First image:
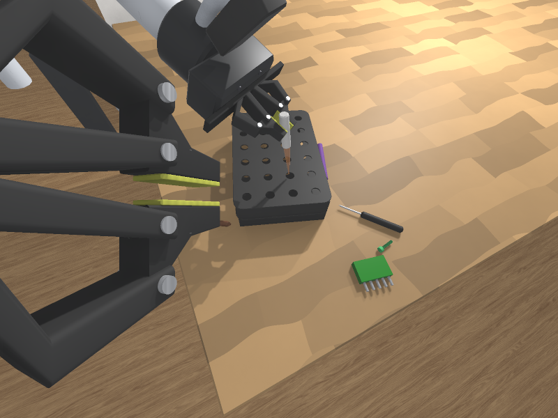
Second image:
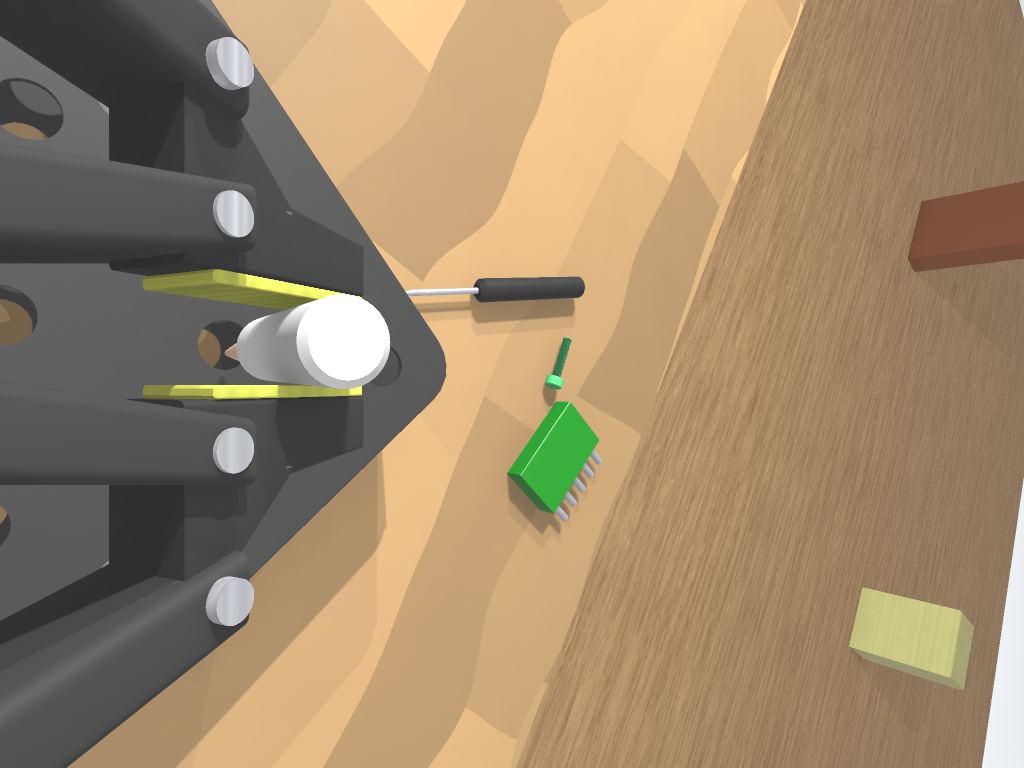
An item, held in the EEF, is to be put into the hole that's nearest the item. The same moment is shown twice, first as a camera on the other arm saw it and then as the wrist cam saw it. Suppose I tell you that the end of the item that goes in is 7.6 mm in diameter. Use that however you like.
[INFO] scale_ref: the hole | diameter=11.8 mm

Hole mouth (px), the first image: (290, 175)
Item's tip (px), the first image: (288, 173)
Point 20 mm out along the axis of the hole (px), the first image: (291, 165)
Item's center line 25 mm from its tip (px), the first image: (287, 159)
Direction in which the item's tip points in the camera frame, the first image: [0.09, 0.58, 0.81]
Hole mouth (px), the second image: (225, 345)
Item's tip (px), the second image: (228, 352)
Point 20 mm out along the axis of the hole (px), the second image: (251, 340)
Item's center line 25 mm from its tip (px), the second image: (247, 351)
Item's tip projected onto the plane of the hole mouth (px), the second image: (222, 353)
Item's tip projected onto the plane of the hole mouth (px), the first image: (288, 176)
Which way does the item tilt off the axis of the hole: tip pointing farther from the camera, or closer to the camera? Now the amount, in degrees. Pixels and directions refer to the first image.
2° closer
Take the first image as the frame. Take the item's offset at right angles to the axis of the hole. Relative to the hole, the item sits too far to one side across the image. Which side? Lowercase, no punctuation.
left
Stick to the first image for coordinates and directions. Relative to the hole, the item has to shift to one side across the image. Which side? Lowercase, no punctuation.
right
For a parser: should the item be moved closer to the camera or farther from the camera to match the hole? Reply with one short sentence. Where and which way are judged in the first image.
It should be moved farther from the camera.
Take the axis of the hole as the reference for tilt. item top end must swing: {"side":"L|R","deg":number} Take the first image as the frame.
{"side":"R","deg":7}
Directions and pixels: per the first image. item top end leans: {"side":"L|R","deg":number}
{"side":"L","deg":7}
